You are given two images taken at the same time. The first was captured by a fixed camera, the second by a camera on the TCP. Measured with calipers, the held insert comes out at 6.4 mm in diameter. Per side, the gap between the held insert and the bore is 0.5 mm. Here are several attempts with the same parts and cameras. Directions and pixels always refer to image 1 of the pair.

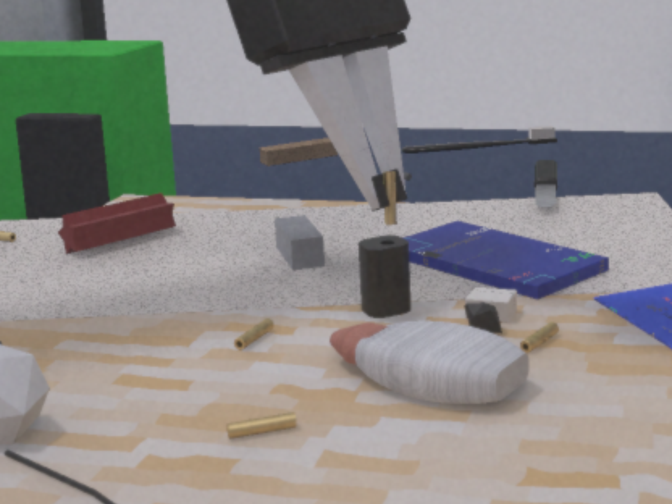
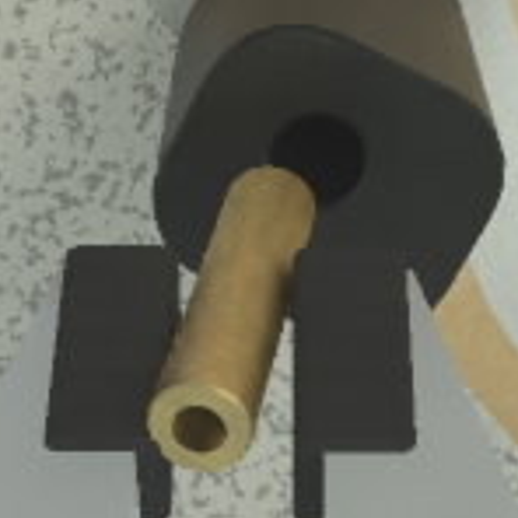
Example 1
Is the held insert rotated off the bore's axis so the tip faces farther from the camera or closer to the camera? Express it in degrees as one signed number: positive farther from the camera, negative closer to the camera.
-11
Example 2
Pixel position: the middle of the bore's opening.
(387, 242)
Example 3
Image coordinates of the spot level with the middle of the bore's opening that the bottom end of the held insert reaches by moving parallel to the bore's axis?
(391, 240)

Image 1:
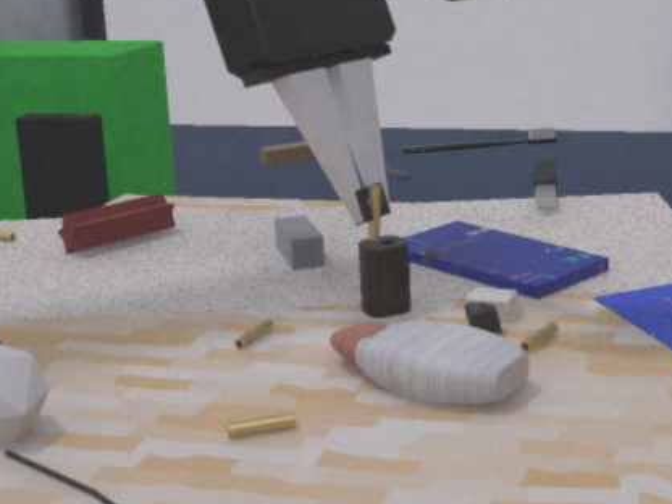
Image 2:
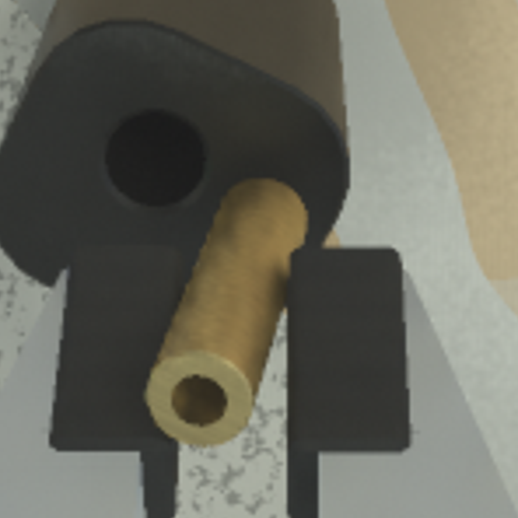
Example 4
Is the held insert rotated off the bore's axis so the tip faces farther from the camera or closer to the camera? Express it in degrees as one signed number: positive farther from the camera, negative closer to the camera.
-6
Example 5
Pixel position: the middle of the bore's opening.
(387, 242)
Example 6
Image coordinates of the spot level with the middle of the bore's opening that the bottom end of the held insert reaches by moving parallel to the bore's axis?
(374, 245)
